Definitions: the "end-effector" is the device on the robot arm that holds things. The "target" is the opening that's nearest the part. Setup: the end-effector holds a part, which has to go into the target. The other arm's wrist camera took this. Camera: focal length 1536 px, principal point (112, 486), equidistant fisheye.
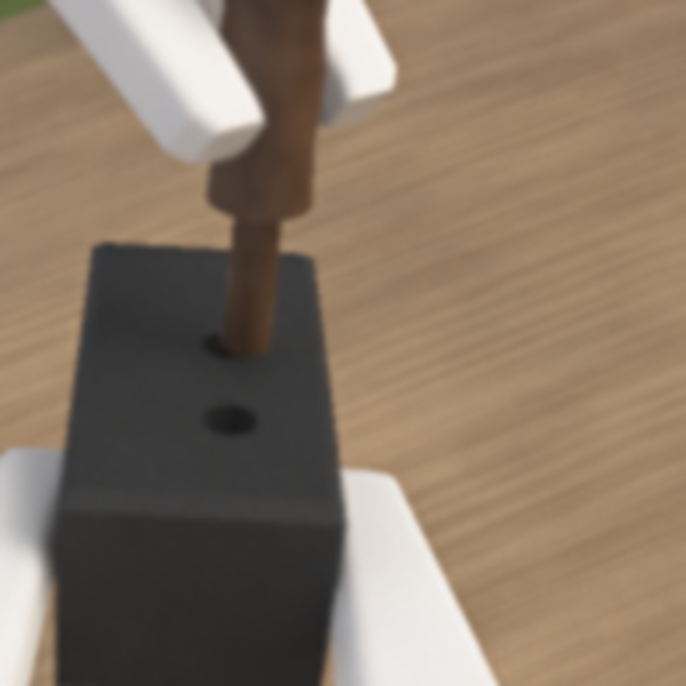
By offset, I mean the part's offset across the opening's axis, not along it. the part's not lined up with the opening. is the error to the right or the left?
to the right

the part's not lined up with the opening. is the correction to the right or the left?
to the left

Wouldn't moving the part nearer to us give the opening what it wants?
No

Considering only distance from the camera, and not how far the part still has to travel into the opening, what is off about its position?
It is too close to the camera
